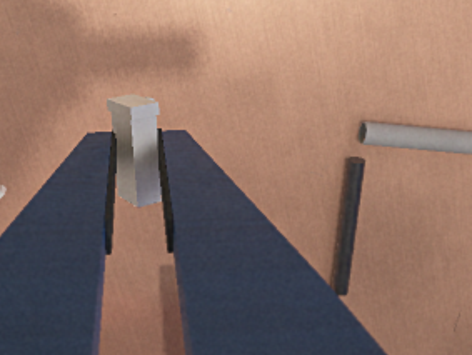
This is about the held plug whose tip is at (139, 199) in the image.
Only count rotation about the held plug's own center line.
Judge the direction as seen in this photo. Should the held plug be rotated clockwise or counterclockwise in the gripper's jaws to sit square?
clockwise
